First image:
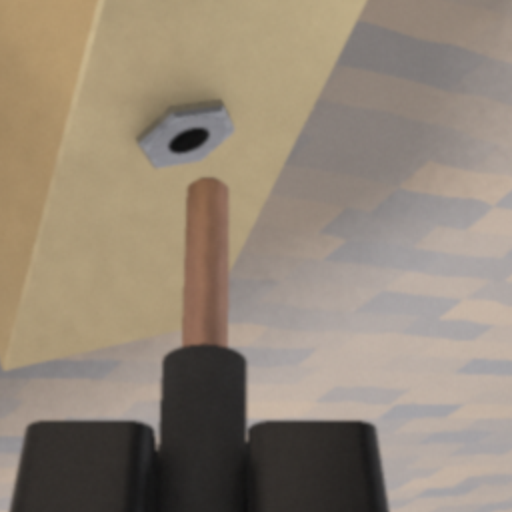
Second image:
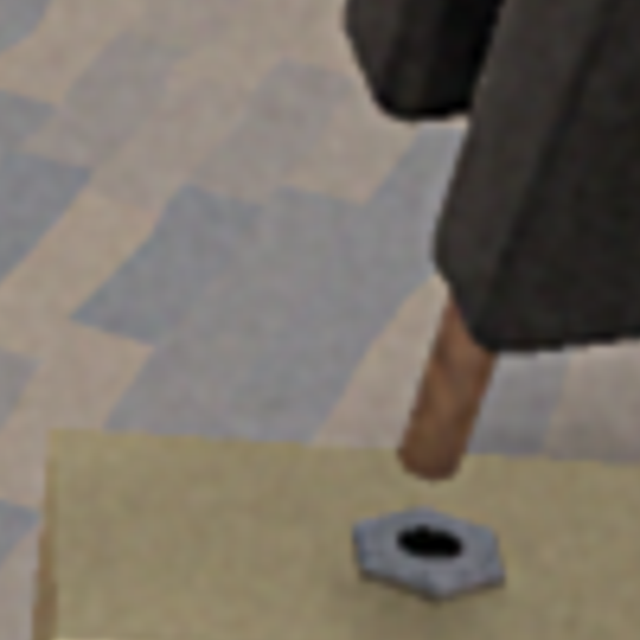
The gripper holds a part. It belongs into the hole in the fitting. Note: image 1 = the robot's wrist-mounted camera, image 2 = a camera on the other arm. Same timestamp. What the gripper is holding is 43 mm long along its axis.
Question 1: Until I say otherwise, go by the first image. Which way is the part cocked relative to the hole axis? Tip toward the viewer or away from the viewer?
away
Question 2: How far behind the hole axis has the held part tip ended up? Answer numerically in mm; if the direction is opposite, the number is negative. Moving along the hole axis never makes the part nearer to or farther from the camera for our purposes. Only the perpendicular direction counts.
-1.3
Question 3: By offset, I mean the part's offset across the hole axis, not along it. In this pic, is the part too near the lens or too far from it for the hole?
Too near
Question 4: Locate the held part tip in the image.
(208, 185)
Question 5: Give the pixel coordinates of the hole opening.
(188, 140)
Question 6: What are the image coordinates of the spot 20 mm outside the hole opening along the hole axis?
(264, 318)
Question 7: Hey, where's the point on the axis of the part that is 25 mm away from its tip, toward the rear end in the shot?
(203, 444)
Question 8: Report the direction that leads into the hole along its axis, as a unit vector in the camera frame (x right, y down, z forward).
[-0.36, -0.76, 0.55]
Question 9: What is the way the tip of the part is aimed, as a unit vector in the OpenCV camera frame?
[0.00, -0.77, 0.64]
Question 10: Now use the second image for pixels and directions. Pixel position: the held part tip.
(427, 462)
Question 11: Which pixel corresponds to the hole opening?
(430, 544)
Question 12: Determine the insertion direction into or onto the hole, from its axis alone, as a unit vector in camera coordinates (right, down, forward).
[-0.05, 0.80, 0.59]
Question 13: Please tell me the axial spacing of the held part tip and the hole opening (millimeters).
6.1 mm
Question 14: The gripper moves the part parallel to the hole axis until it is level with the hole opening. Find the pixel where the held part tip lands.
(412, 547)
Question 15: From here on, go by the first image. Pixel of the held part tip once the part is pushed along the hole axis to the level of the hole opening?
(186, 134)
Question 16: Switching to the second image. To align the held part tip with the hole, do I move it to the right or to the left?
right
